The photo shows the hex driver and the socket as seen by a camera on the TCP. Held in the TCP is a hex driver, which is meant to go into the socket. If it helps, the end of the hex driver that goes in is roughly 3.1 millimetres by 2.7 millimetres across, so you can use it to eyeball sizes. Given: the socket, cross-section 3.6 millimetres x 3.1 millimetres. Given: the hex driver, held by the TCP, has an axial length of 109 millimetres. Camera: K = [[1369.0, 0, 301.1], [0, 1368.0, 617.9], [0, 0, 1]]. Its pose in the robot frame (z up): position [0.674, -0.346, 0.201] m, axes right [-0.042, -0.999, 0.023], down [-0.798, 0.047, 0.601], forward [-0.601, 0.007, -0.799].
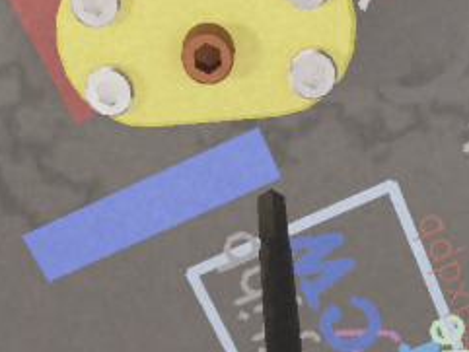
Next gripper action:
Swing the hex driver's back end 2° to the left and 6° toward the viewer, pivoting on its tip. Twist it 7° anticlockwise, as seen from its back end. Shift the hex driver 7 mm to the left and 4 mm toward the viewer. Then slide it straight in.
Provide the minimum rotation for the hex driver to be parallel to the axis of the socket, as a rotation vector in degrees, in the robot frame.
[-2, 6, 0]
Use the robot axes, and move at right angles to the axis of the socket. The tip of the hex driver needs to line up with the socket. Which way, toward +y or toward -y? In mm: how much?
+y, 7 mm
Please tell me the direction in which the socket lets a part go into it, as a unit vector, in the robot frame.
[0.00, 0.00, -1.00]
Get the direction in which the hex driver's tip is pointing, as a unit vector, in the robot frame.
[0.11, 0.03, -0.99]
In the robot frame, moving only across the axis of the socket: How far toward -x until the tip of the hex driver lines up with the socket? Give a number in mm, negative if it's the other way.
-5
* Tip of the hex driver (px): [270, 202]
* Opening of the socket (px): [207, 58]
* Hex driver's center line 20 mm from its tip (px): [280, 308]
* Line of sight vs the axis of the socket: 15°
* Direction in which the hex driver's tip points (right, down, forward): [-0.06, -0.68, 0.73]
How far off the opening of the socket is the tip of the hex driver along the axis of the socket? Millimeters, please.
Can't tell exactly when looking along the axis: roughly 25 to 43 mm. A side view would help.
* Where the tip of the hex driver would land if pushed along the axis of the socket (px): [269, 96]
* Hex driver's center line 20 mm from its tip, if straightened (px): [271, 285]
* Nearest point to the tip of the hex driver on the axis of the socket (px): [195, 158]
